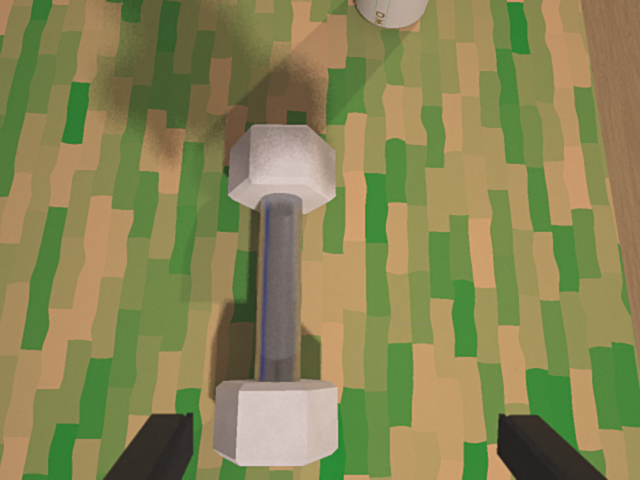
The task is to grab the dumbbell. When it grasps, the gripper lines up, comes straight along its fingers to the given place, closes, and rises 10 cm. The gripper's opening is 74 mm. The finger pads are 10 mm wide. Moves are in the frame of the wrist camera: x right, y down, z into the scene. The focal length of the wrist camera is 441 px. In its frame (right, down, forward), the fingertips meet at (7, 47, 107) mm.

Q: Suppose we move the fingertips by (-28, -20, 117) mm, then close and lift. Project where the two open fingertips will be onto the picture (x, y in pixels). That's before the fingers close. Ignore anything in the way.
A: (205, 291) and (351, 293)

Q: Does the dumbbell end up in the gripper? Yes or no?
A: No

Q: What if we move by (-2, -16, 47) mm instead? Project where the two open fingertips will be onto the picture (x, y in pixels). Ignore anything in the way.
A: (225, 326) and (436, 328)

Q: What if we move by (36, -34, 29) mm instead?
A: (336, 281) and (572, 283)

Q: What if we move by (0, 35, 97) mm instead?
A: (254, 417) and (413, 417)
